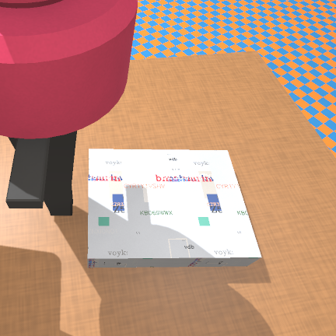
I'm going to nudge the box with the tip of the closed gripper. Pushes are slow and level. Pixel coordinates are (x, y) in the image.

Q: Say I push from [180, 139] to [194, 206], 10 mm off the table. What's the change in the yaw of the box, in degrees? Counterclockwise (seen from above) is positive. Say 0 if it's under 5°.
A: -26
